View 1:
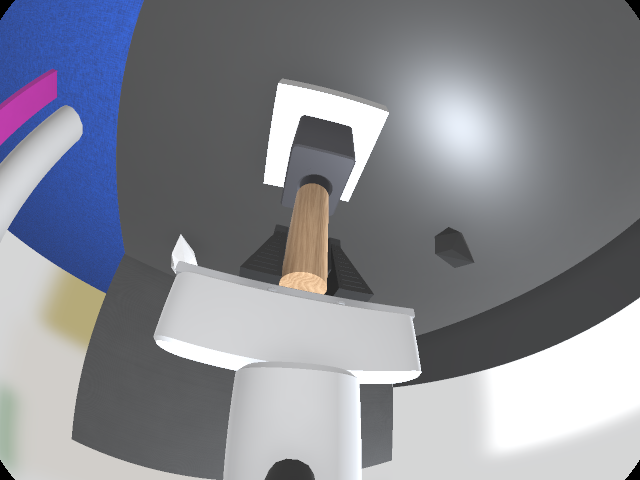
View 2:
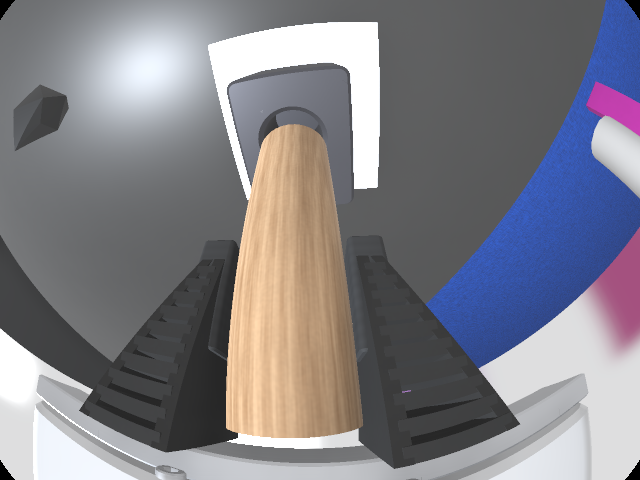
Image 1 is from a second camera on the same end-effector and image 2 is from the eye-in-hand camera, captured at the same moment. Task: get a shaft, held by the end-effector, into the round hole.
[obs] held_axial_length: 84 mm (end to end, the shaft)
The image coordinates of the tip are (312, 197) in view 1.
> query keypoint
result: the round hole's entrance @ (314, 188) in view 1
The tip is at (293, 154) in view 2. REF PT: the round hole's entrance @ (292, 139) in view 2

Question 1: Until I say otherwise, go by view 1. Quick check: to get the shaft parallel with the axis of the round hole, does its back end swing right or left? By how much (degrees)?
0°
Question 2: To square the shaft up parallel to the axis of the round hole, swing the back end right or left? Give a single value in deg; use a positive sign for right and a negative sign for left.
0
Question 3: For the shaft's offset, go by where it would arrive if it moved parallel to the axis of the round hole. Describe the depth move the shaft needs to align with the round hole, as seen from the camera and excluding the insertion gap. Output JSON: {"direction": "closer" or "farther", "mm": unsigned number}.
{"direction": "farther", "mm": 1.4}
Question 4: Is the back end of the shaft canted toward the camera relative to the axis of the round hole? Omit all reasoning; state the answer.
yes
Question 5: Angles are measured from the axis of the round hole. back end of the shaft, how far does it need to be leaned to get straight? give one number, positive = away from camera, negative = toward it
+9°
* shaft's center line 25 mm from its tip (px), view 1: (310, 217)
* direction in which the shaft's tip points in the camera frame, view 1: [0.04, -0.68, 0.73]
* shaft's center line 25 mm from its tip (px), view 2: (292, 198)
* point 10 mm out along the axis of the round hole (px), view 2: (290, 148)
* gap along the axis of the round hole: 12.9 mm
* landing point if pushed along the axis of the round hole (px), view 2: (295, 142)
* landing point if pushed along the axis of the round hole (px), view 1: (313, 186)
